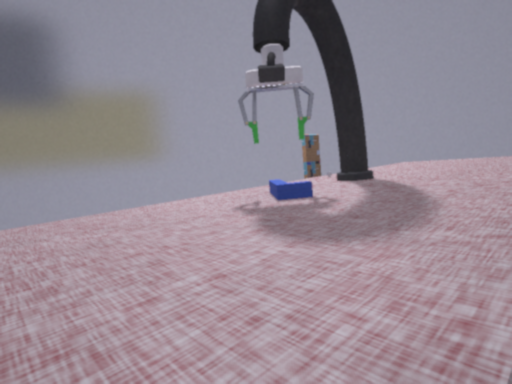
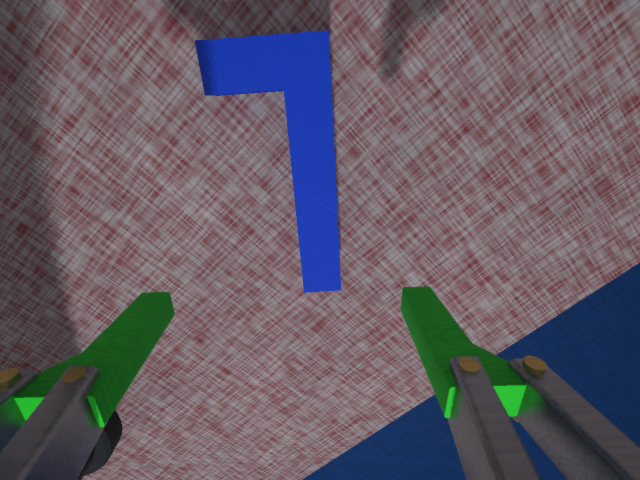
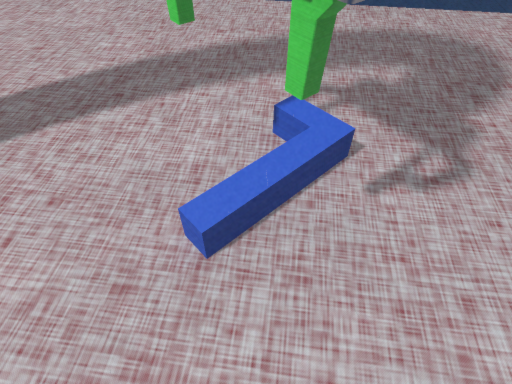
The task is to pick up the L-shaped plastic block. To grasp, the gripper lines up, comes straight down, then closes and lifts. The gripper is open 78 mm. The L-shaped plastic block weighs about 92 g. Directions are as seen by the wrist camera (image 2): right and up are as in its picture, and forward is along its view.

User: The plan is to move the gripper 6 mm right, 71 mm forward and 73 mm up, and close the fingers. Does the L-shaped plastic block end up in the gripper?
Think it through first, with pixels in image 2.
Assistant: Open fingertips: [240, 146] and [380, 144]
Their height above the table: 8 mm
Way in: clear.
The fingers overlap it by 18 mm from their tips.
Width at the pads: 22 mm
Once gripped, the pads press on it head-on.
Weight: about 92 g
Center of mass: [300, 155], 7 mm horizontally from the middle of where it's gripped
The pads can hold that.
Answer: Yes.
